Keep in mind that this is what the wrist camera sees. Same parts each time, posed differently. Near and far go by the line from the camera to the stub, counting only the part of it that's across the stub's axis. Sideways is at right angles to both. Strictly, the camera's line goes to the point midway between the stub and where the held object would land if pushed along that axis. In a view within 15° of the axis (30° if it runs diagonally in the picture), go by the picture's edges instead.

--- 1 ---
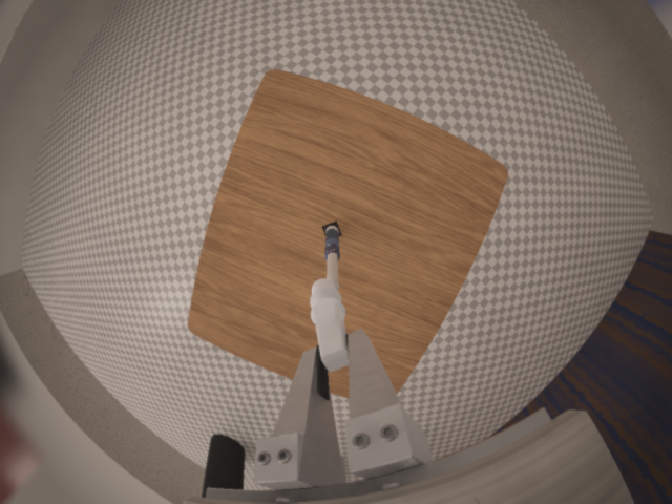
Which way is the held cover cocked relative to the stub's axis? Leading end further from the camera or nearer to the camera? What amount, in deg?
further, 9°
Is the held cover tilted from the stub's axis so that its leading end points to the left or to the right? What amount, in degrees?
left, 5°
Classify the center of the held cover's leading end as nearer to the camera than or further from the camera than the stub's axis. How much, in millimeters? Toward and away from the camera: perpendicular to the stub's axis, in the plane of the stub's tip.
0 mm
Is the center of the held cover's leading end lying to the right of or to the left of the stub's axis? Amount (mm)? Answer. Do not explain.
left, 6 mm
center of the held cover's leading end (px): (323, 289)
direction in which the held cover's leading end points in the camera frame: [-0.11, -0.24, 0.96]
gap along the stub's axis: 2 mm

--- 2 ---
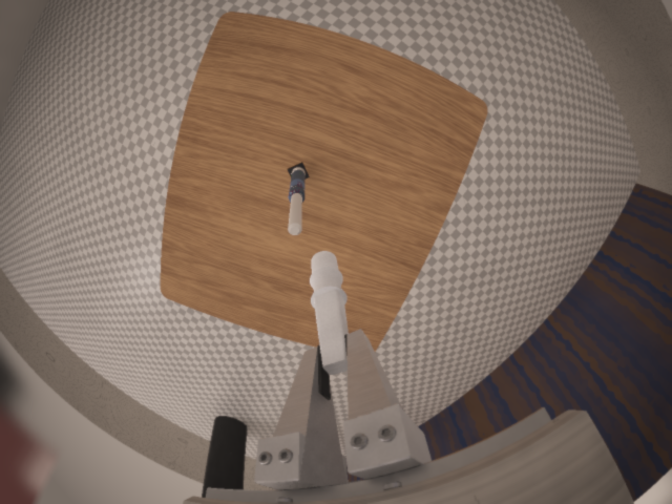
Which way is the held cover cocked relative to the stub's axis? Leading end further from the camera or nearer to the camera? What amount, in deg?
0°
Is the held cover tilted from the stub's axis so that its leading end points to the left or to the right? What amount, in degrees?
0°
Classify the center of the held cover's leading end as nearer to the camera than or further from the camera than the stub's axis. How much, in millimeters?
further, 21 mm
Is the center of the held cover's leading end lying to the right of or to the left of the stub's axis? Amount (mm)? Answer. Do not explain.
right, 17 mm
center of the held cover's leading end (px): (323, 261)
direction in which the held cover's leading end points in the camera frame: [-0.11, -0.54, 0.83]
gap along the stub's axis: 5 mm

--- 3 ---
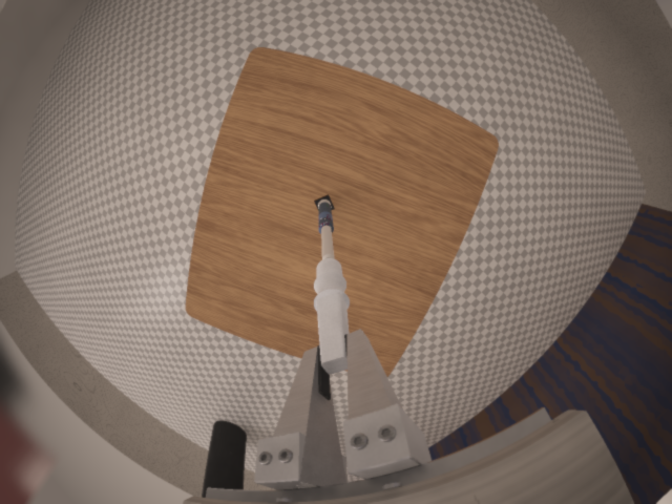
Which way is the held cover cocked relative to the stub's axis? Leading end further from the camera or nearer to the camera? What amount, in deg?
0°
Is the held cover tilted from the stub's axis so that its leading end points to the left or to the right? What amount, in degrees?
0°
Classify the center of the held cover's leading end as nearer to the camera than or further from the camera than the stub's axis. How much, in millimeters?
0 mm
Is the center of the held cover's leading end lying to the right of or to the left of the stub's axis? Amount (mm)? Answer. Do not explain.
0 mm
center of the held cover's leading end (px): (329, 268)
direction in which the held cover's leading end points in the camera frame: [-0.06, -0.47, 0.88]
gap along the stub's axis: 11 mm

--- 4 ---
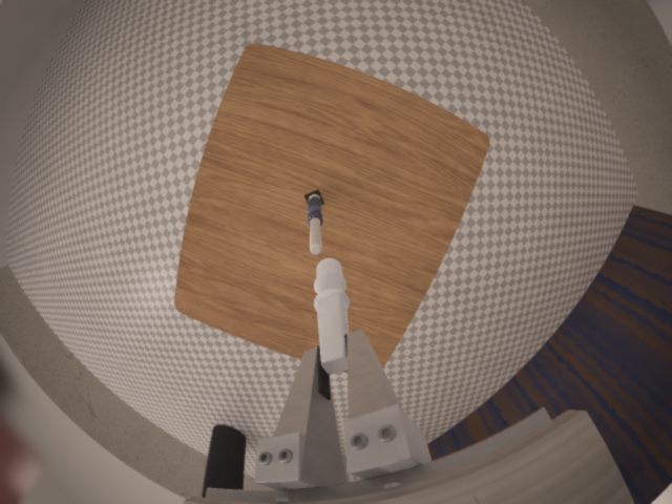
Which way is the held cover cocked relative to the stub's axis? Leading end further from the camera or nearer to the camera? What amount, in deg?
nearer, 1°
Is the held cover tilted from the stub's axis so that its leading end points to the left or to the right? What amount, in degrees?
right, 1°
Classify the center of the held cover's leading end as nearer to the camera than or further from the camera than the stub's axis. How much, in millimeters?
further, 8 mm
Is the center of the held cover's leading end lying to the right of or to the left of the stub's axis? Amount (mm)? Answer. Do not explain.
right, 8 mm
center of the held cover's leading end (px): (329, 268)
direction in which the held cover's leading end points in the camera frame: [-0.06, -0.47, 0.88]
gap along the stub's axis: 13 mm

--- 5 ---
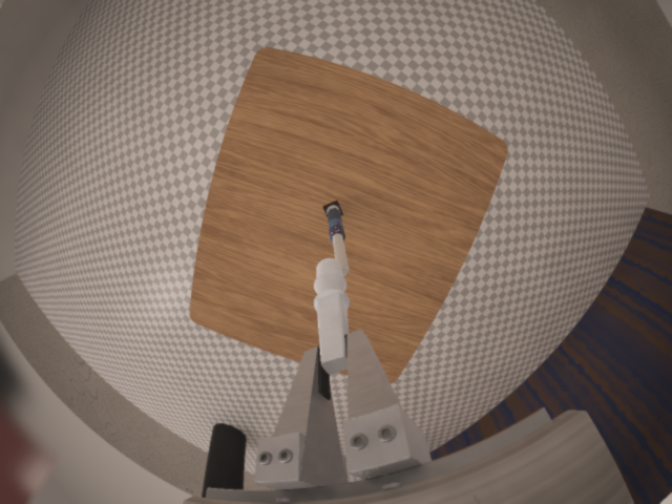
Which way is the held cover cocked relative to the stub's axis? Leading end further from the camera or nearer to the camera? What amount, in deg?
0°
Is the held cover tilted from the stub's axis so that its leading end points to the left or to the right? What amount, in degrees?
0°
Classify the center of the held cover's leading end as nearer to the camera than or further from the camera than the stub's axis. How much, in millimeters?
nearer, 5 mm
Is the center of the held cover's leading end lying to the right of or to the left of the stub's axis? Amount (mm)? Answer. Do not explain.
left, 9 mm
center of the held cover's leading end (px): (329, 268)
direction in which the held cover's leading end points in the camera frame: [-0.06, -0.47, 0.88]
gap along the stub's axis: 2 mm

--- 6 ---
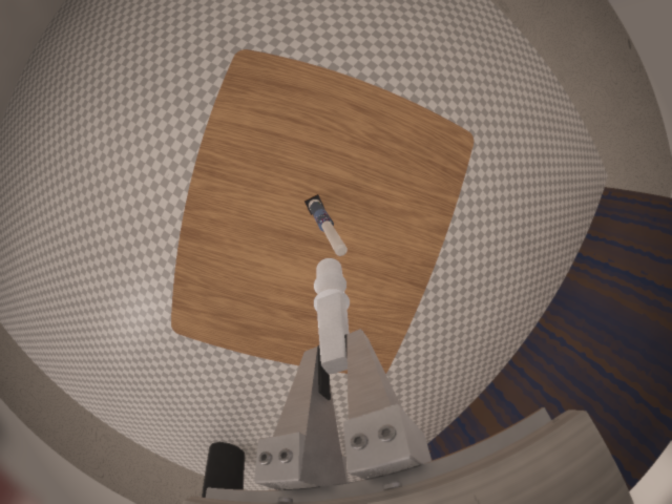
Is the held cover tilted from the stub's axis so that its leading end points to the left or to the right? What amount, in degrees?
right, 10°
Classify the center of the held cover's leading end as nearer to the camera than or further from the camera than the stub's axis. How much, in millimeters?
further, 2 mm
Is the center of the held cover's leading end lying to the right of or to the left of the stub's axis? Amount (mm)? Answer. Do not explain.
left, 13 mm
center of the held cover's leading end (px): (329, 268)
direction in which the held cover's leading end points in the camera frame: [-0.06, -0.47, 0.88]
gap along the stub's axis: 11 mm

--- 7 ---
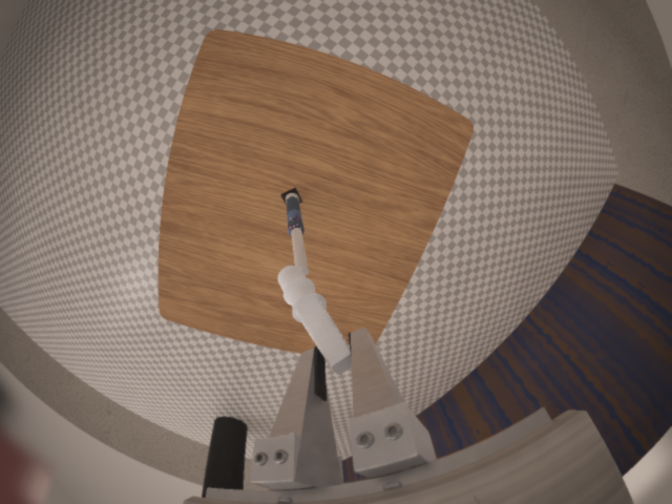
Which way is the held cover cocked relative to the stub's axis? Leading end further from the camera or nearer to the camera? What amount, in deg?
further, 8°
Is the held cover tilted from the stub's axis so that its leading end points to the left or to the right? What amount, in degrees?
left, 14°
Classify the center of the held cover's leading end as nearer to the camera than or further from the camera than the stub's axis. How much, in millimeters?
nearer, 2 mm
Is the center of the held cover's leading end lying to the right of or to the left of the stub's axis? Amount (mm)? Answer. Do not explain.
left, 8 mm
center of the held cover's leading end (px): (290, 276)
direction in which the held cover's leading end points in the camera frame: [-0.43, -0.40, 0.81]
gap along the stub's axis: 4 mm
